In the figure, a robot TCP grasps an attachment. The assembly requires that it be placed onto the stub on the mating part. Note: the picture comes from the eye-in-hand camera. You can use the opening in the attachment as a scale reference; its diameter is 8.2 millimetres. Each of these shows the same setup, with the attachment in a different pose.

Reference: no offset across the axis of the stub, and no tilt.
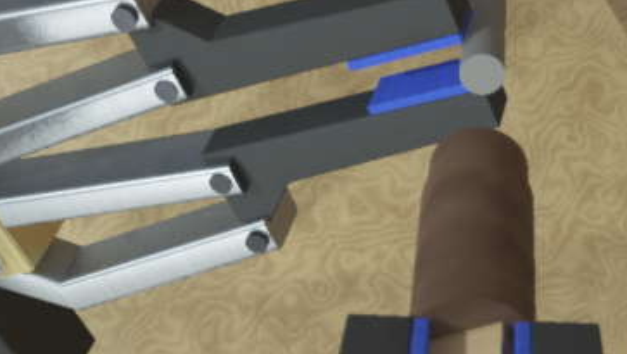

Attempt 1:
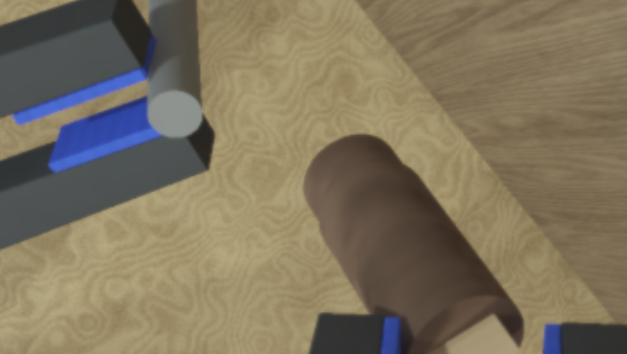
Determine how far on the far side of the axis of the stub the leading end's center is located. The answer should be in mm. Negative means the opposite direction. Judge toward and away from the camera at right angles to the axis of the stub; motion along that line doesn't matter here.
12.1
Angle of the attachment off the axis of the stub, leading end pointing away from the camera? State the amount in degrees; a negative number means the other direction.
-1
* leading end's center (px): (350, 176)
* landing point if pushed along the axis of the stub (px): (348, 169)
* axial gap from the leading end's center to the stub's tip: 1.9 mm

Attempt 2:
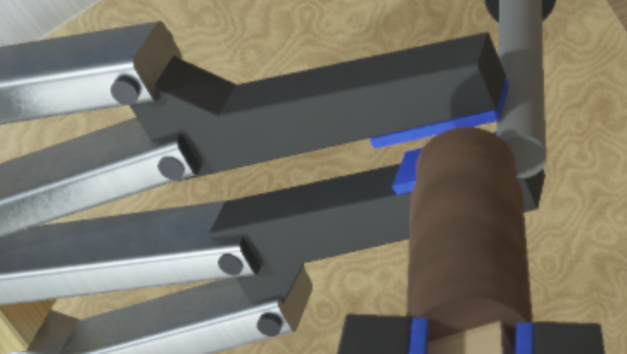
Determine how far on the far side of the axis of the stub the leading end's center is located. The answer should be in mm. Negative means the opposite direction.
0.7
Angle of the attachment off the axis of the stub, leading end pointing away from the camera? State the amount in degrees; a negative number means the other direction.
0
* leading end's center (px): (466, 168)
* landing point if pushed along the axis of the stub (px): (466, 159)
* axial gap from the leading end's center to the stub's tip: 2.3 mm
